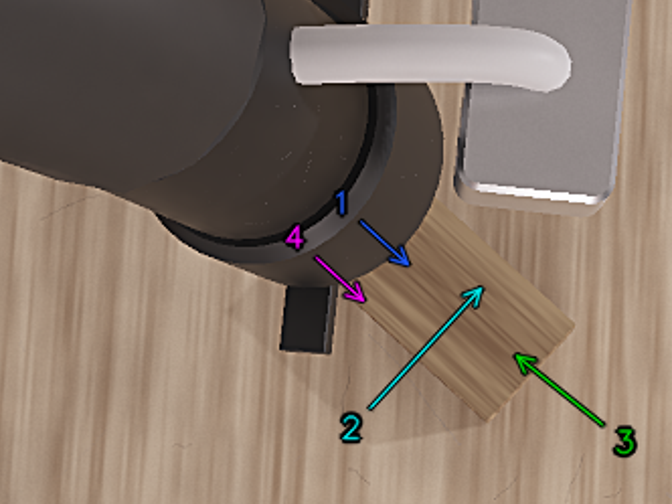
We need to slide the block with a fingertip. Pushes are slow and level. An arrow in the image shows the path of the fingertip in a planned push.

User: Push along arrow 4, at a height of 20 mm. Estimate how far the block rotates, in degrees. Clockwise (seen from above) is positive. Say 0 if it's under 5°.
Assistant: -10
